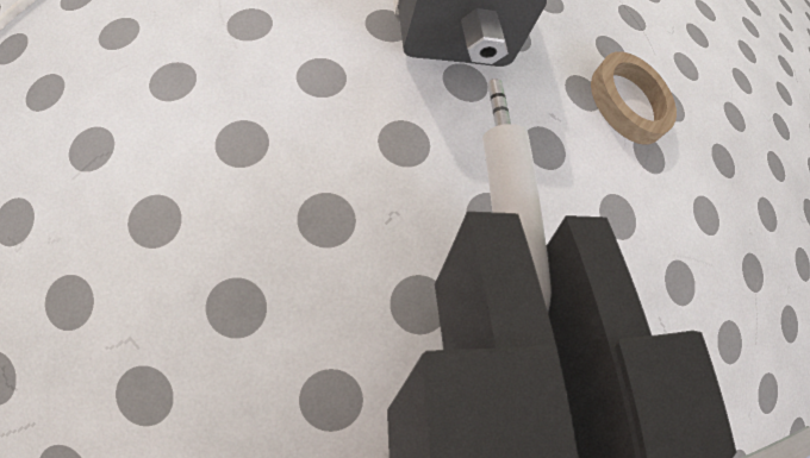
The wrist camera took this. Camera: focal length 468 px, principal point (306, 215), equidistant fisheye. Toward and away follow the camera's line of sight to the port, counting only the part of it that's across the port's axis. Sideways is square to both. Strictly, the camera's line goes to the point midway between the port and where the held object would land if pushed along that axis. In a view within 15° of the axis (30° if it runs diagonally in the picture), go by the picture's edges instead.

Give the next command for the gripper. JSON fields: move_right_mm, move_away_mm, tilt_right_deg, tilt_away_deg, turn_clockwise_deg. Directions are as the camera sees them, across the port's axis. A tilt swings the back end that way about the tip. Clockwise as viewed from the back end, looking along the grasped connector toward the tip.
{"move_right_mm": 0.1, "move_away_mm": -0.2, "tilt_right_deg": 0, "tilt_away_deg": 0, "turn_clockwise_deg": 0}

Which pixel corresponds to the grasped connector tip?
(494, 81)

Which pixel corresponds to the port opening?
(488, 52)

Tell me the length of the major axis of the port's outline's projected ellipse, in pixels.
18 px

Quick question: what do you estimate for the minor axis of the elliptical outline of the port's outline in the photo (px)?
11 px

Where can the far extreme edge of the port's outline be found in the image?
(489, 57)

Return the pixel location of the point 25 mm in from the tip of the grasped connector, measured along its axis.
(513, 184)

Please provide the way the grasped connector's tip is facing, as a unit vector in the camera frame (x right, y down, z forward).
[0.03, -0.94, 0.35]

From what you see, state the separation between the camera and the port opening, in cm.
11.2 cm

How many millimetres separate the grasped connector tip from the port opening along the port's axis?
8.4 mm

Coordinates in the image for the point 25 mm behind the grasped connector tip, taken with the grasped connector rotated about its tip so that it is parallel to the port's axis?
(513, 184)

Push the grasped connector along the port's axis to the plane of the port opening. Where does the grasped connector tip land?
(488, 52)
